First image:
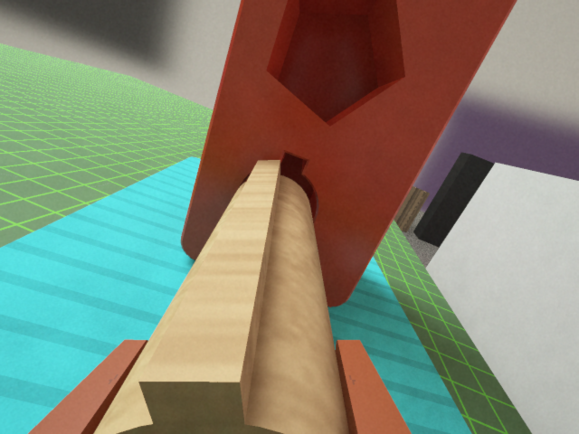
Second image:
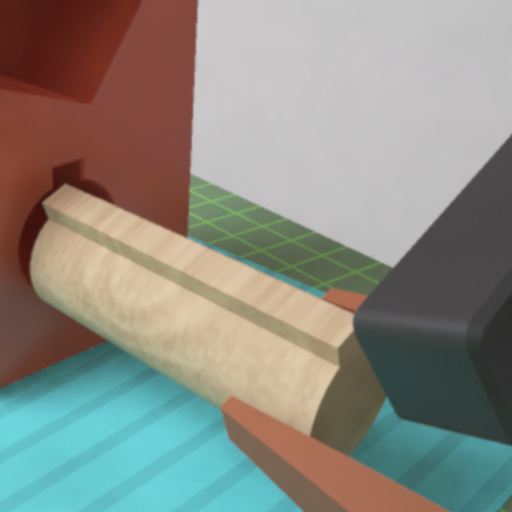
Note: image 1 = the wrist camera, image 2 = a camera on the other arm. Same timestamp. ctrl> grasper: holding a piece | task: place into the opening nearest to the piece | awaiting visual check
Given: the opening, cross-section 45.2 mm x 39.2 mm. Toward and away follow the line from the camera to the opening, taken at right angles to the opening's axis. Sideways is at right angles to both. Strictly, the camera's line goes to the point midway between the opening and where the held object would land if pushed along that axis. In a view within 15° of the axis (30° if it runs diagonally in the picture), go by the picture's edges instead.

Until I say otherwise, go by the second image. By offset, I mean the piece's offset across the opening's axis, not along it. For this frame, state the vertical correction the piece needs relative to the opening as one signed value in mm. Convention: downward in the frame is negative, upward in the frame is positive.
+2.8 mm

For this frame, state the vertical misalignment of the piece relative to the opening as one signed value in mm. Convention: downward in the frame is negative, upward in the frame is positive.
-2.8 mm

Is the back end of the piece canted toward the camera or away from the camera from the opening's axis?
Away

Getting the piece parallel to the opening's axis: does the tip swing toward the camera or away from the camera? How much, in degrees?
Away, 4.2°

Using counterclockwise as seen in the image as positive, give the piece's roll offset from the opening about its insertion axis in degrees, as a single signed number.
21.0
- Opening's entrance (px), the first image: [277, 205]
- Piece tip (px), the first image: [271, 212]
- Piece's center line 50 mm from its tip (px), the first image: [259, 275]
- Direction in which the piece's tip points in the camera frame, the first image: [0.01, -0.40, 0.92]
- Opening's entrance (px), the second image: [70, 238]
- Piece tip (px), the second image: [76, 251]
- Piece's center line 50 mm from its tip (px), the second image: [192, 314]
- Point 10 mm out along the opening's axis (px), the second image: [88, 248]
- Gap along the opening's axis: 5.4 mm
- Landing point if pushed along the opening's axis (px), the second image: [66, 246]
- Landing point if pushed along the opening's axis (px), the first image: [272, 208]

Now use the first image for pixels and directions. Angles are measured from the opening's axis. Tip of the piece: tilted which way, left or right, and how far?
3.8° to the left

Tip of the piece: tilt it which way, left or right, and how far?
3.8° to the right
